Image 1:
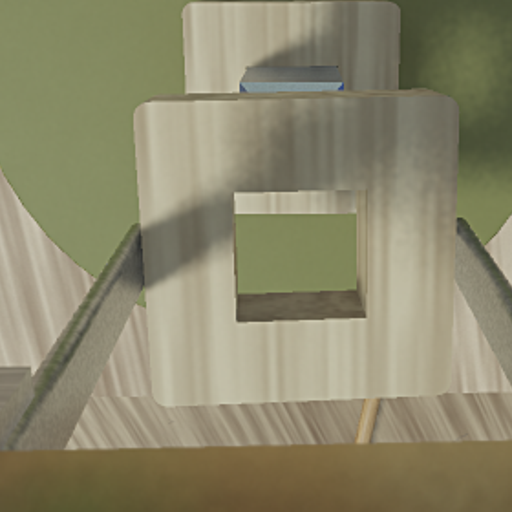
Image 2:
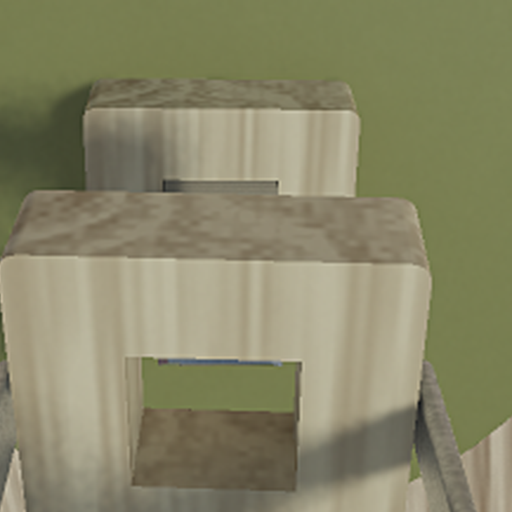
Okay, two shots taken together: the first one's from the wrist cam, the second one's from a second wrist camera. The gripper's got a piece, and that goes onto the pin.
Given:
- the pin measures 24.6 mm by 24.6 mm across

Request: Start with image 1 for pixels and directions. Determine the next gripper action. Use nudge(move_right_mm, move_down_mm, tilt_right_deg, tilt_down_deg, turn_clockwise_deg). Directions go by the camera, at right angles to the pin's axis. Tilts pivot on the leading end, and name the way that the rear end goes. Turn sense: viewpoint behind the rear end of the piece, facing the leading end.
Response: nudge(-0.8, -15.1, -3, 3, 1)
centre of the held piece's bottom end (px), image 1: (296, 234)
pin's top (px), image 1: (292, 135)
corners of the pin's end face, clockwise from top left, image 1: (247, 92), (335, 91), (335, 177), (250, 177)
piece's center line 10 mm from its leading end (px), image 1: (298, 246)
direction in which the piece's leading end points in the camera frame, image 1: [-0.06, -0.26, 0.96]
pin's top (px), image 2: (220, 320)
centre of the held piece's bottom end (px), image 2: (218, 350)
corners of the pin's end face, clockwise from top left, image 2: (167, 273), (276, 274), (272, 364), (168, 363)
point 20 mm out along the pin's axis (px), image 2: (221, 382)
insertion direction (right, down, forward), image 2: [0.00, -0.45, 0.90]
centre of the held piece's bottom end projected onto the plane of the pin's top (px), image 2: (217, 252)
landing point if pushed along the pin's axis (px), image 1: (296, 196)
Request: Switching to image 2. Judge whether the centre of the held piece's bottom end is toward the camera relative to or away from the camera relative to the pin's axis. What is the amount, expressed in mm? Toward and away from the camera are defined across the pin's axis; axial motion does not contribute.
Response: 15 mm toward
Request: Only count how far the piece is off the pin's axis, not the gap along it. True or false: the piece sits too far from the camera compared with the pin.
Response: False
